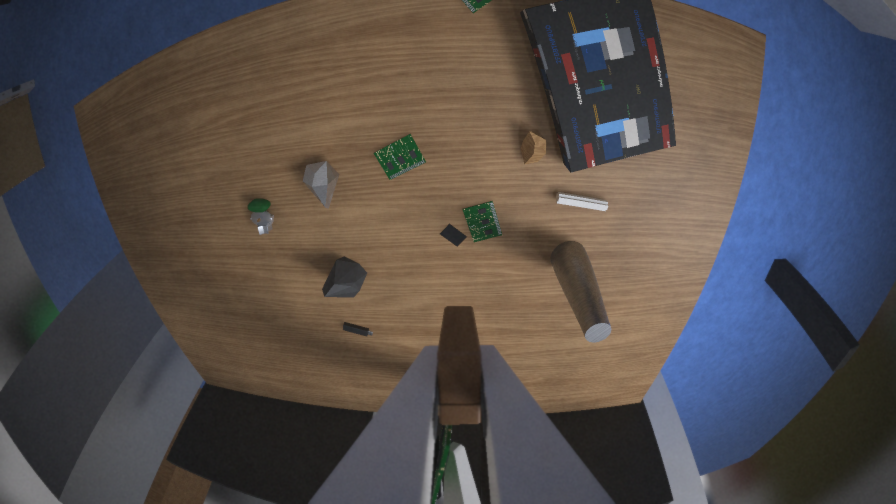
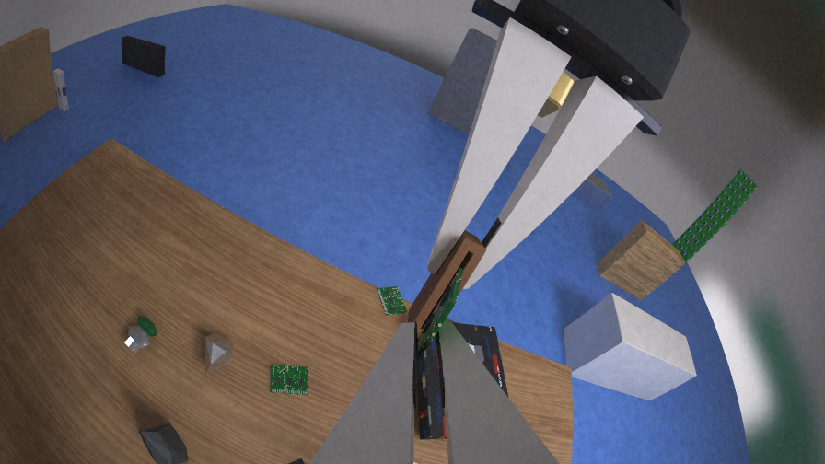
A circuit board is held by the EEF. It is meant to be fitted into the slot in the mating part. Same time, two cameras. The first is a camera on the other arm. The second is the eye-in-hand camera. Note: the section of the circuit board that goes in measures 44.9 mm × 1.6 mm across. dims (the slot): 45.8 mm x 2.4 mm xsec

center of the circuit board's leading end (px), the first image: (451, 409)

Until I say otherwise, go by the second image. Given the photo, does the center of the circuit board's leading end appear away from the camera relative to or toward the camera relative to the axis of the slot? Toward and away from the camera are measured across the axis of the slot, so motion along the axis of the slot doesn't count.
away

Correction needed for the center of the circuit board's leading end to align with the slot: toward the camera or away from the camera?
toward
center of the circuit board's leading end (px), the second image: (436, 310)

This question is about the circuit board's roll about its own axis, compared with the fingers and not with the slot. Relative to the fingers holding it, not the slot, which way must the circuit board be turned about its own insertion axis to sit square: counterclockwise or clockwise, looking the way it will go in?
Counterclockwise

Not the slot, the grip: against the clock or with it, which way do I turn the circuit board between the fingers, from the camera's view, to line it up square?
against
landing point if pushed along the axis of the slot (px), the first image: (450, 379)

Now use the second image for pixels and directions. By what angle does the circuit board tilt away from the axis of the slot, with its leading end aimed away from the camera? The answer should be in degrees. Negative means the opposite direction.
3.2
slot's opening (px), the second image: (445, 293)

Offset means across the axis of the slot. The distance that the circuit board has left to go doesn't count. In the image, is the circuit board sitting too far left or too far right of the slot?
Left

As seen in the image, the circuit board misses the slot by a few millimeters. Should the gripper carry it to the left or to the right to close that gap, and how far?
To the right, 5.2 mm
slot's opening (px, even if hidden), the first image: (459, 384)

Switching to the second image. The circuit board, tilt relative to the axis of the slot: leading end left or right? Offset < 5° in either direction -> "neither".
right

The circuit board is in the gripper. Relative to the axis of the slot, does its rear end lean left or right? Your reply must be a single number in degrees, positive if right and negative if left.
-11.4
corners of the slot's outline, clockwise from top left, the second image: (468, 251), (472, 253), (424, 330), (419, 328)
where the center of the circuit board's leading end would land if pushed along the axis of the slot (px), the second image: (435, 297)
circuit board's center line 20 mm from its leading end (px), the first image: (443, 444)
